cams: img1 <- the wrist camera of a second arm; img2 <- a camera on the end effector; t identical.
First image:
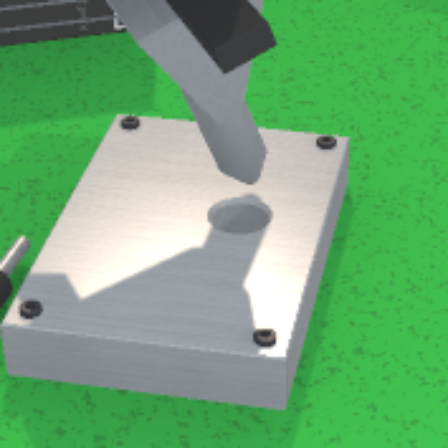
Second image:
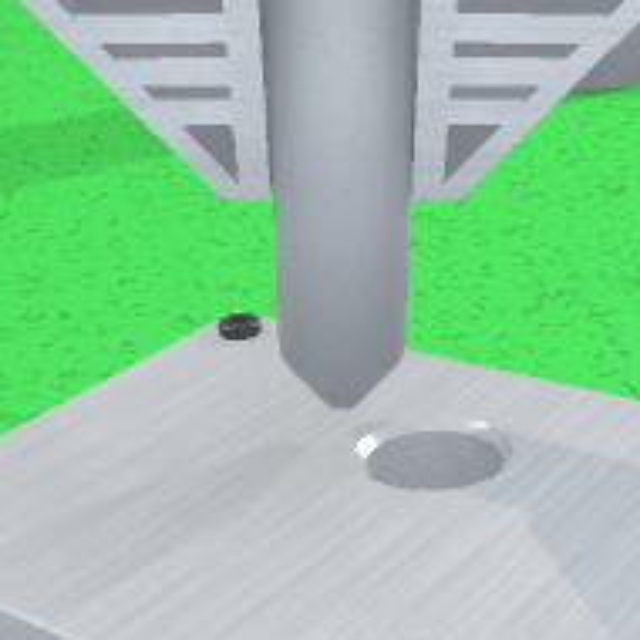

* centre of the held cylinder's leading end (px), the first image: (251, 178)
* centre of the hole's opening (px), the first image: (239, 215)
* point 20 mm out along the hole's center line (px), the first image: (239, 144)
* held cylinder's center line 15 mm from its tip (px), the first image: (232, 135)
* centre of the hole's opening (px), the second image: (433, 452)
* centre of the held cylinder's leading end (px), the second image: (342, 394)
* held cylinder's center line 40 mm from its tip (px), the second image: (340, 74)
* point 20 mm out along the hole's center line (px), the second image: (426, 264)
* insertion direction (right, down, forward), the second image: [0.06, 0.93, 0.35]
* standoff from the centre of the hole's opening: 3.6 mm
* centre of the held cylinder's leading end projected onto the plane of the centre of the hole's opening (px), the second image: (344, 425)
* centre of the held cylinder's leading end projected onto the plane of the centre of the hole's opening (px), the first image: (251, 190)
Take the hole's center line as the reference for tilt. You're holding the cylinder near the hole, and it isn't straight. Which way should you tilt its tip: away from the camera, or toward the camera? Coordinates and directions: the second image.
toward
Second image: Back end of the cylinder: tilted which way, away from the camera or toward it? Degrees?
Toward the camera, 22°
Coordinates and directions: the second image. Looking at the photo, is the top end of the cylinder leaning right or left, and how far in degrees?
Right, 3°
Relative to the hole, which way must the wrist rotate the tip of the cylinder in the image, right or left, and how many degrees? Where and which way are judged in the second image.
Right, 3 degrees
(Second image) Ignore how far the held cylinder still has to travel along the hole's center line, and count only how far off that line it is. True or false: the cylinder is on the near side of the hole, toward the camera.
False
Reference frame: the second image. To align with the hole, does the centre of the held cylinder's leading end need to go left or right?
right
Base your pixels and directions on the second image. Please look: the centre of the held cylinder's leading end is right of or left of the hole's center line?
left
